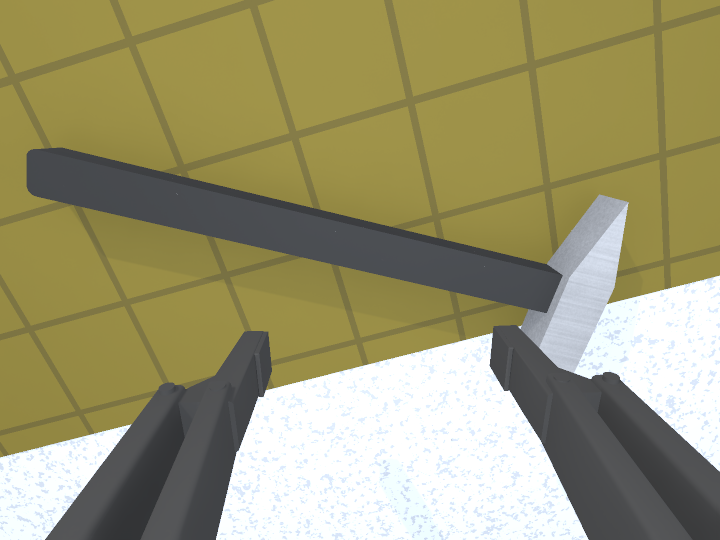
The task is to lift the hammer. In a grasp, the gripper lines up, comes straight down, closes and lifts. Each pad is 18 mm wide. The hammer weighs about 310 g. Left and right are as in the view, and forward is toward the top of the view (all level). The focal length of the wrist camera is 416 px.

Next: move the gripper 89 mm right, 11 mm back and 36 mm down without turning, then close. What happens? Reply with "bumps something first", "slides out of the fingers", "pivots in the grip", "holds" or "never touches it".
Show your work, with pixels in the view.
Open fingertips: [464, 332] and [642, 328]
Their height above the table: 14 mm
Way in: clear.
The fingers overlap it by 8 mm from their tips.
Width at the pads: 27 mm
Once gripped, the pads press on it head-on.
Weight: about 310 g
Center of mass: [529, 290], 25 mm horizontally from the middle of where it's gripped
The pads can hold that.
Answer: holds
